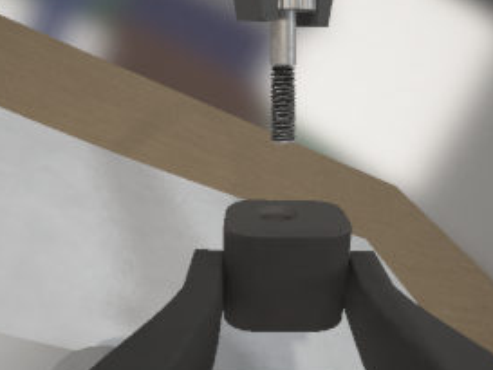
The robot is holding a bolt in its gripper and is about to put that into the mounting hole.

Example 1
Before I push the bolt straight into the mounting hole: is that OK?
No. Shift the bolt 1 mm left and 8 mm toward the camera. Then push it straight in.
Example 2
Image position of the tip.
(283, 141)
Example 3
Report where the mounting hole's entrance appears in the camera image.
(276, 212)
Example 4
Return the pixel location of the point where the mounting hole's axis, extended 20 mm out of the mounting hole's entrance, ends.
(279, 122)
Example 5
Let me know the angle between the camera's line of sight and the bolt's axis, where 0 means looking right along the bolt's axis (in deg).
77.9°
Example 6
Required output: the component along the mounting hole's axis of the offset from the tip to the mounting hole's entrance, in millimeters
15 mm
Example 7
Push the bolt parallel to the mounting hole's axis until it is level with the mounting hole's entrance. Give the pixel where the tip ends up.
(280, 201)
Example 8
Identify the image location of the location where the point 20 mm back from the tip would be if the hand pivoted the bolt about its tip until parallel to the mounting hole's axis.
(285, 52)
